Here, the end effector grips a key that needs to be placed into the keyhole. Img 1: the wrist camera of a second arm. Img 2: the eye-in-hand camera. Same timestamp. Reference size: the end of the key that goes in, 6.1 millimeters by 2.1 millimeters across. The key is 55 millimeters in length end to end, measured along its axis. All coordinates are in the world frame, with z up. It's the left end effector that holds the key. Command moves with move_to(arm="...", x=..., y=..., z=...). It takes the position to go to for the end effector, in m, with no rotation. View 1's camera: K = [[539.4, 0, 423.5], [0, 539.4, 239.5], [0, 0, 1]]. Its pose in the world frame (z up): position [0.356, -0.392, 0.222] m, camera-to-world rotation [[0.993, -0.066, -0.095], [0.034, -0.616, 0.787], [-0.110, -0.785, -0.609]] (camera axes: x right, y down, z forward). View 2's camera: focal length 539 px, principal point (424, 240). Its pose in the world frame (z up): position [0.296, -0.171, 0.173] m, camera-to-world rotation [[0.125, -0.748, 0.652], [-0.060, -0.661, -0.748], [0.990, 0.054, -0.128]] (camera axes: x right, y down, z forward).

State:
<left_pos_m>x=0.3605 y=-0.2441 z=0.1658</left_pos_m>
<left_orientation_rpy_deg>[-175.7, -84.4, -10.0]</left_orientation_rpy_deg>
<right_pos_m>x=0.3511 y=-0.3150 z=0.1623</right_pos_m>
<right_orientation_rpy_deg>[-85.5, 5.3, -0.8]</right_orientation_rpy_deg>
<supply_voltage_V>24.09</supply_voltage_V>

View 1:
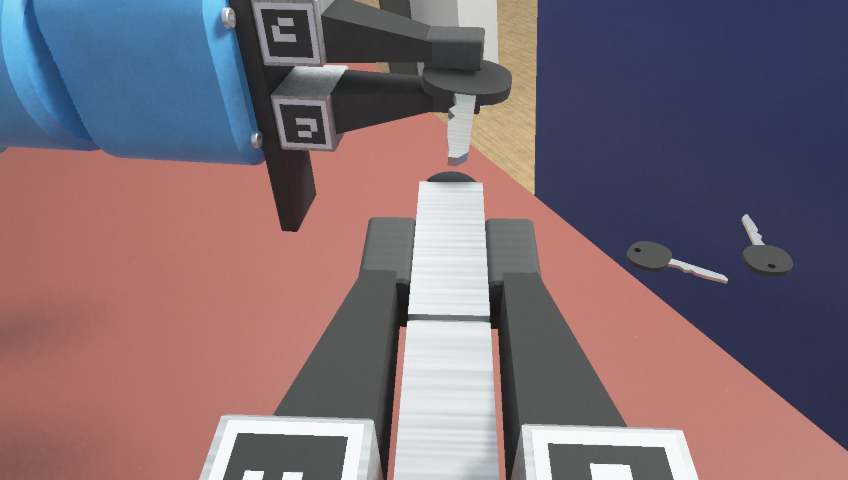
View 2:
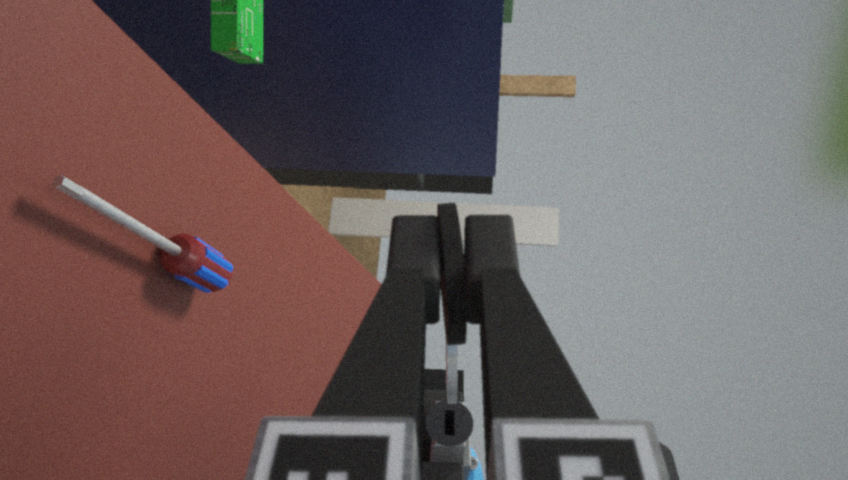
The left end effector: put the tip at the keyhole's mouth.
move_to(arm="left", x=0.3601, y=-0.2562, z=0.1650)
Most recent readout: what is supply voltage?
24.09 V
